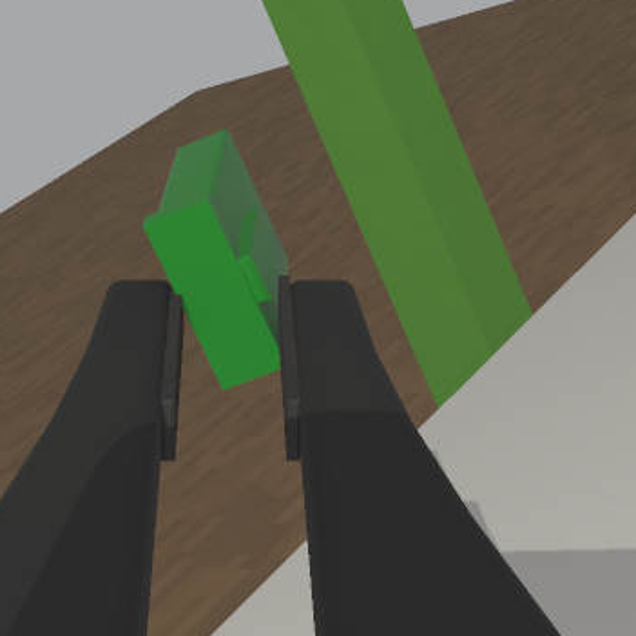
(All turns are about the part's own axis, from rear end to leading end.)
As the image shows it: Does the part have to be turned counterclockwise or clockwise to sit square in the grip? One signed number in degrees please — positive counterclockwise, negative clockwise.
-24.1
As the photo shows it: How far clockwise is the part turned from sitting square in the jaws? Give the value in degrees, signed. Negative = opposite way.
-24.1
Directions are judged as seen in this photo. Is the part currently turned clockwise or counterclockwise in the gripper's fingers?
counterclockwise
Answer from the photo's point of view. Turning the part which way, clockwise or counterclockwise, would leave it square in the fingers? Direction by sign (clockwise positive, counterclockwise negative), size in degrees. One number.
24.1
